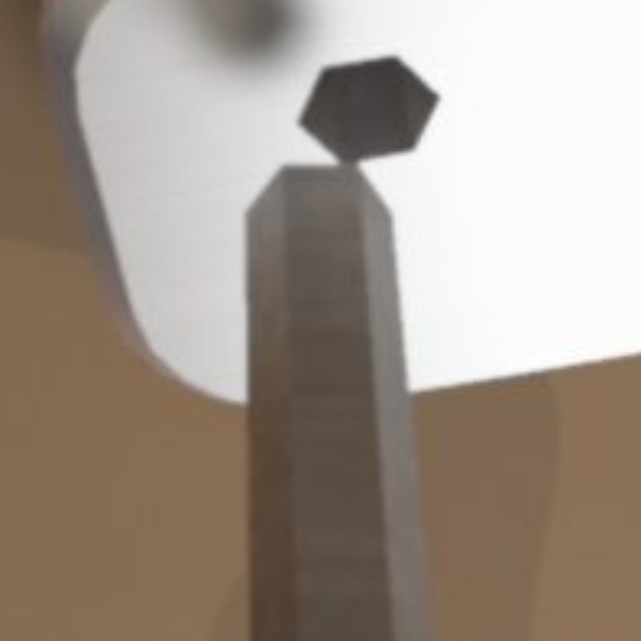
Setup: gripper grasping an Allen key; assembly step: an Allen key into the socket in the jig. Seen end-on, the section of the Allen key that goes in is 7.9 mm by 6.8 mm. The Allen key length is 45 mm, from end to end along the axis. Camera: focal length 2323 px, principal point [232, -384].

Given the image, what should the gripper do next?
Tilt the Allen key's back end 3° to the right, pivoting on its tip. Twist it 10° anticlockwise, as seen from its back end. Shift the Allen key 3.5 mm to the right. Then push it straight in.
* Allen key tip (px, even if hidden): [318, 206]
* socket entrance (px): [369, 110]
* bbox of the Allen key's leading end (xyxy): [258, 163, 379, 247]
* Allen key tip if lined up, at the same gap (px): [383, 193]
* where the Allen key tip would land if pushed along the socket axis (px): [307, 122]
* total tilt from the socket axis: 3°
